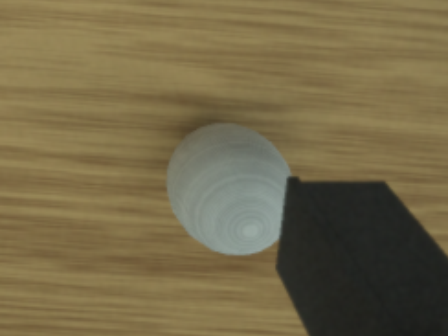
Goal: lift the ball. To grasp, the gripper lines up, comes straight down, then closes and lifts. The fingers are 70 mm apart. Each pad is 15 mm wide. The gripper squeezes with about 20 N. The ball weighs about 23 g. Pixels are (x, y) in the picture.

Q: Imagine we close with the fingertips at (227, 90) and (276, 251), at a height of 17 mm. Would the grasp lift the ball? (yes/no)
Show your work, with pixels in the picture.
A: Way in: clear.
The fingers overlap it by 25 mm from their tips.
Width at the pads: 41 mm
Once gripped, the pads press on it about 10° from head-on.
Weight: about 23 g
Center of mass: (228, 186), 10 mm horizontally from the middle of where it's gripped
The pads can hold that.
Answer: yes
